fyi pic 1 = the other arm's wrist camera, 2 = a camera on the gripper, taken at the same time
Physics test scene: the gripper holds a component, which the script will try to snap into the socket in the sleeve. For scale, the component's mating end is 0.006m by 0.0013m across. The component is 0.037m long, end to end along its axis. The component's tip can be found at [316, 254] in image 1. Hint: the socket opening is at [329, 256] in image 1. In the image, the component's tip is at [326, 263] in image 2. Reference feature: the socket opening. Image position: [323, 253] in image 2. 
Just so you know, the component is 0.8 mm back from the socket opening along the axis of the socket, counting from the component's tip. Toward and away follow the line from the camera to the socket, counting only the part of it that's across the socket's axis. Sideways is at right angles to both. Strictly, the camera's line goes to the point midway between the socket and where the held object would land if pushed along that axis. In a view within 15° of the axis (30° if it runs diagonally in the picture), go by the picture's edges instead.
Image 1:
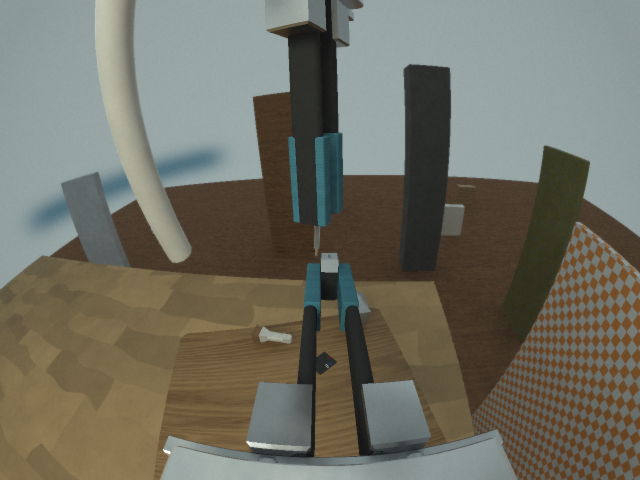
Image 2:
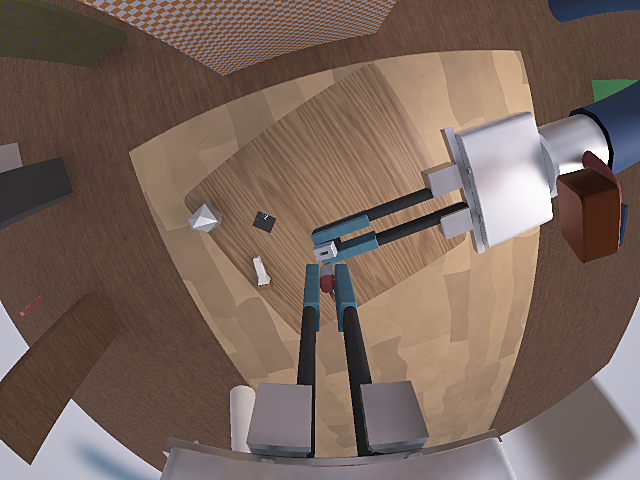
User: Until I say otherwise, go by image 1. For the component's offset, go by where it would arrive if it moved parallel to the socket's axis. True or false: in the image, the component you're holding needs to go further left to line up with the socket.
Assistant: False
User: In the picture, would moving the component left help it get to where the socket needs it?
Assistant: No
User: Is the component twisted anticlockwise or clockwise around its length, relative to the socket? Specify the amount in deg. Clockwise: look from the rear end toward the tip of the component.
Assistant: Can't tell exactly from this view: somewhere between 6.0° clockwise and 22.0° anticlockwise. A closer look or another angle would help.
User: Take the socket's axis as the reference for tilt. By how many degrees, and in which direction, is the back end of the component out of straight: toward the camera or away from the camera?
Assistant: 15.9°, toward the camera
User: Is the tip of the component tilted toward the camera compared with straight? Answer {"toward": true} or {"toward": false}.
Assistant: {"toward": false}
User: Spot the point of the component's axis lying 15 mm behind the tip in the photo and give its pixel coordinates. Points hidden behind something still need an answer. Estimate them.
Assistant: [317, 229]
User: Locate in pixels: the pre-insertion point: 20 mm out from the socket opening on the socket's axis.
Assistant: [330, 220]
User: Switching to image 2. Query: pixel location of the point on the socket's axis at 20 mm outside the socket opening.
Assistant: [315, 268]
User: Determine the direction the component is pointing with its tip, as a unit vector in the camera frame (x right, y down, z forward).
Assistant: [0.03, -0.26, 0.97]
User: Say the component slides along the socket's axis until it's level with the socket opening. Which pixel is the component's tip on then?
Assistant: [326, 263]
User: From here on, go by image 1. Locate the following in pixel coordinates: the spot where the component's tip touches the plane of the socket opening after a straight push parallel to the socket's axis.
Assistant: [316, 255]
